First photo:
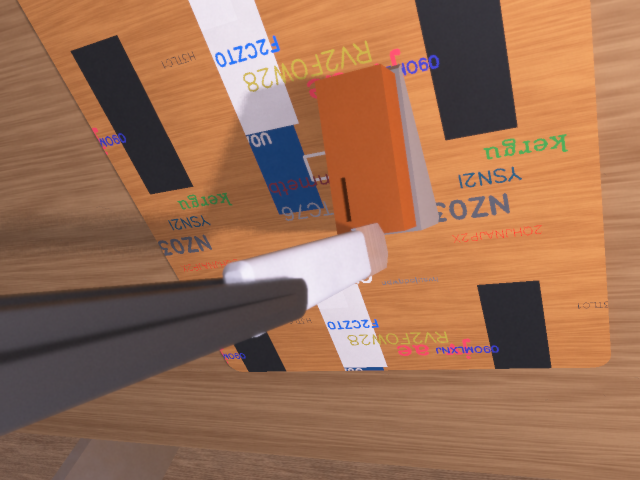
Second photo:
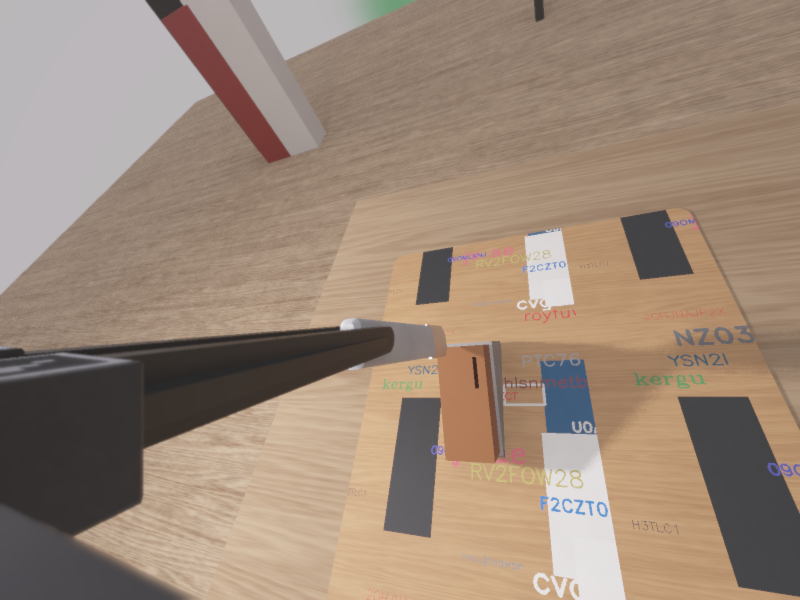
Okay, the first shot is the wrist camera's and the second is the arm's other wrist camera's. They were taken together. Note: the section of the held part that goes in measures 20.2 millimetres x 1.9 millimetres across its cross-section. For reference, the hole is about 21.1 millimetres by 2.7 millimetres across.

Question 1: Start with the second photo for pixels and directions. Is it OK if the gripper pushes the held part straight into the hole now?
Not yet. Twist the held part 3.6° clockwise, as seen from its tail end. Move the held part 19.2 mm right and 21.2 mm down in the image. Then push it straight in.

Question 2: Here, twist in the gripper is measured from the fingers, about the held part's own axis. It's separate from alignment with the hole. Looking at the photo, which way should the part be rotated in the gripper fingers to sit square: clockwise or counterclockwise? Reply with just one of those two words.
clockwise

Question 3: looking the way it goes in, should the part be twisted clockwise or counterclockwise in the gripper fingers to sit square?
clockwise
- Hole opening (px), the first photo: [345, 199]
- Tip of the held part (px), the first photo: [385, 243]
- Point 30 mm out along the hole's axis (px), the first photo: [321, 202]
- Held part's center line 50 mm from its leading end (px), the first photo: [347, 258]
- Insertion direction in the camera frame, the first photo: [0.39, -0.10, 0.91]
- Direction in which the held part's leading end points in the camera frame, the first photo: [0.39, -0.10, 0.91]
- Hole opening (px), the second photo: [475, 372]
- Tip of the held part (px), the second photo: [445, 341]
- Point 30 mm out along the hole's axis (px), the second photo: [465, 377]
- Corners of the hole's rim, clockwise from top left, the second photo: [472, 356], [476, 356], [479, 388], [475, 388]
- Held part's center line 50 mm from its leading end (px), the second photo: [421, 341]
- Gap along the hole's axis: 4.8 mm
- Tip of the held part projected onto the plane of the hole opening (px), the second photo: [447, 341]
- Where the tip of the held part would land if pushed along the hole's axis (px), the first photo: [388, 242]

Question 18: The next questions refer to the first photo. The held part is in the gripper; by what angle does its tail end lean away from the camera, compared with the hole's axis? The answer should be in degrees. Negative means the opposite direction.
0.0
